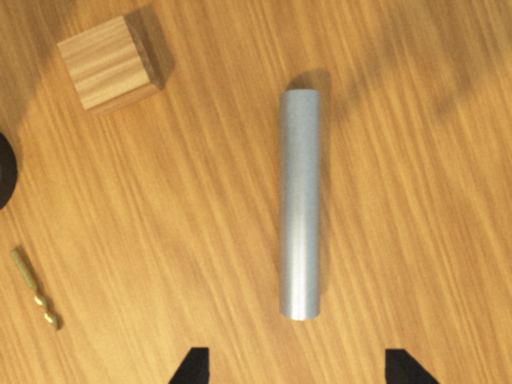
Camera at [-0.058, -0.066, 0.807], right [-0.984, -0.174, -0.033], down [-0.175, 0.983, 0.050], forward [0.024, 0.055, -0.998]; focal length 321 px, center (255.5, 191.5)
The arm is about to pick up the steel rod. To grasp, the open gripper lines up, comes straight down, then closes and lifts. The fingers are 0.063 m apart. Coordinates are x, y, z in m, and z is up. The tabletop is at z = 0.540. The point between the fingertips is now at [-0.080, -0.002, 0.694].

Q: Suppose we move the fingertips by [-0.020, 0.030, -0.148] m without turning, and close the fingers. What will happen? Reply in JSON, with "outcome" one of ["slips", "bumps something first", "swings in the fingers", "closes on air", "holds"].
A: {"outcome": "swings in the fingers"}

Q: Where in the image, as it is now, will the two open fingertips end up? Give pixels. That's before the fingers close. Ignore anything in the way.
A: [259, 297] and [336, 297]

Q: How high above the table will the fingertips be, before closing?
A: 0.006 m
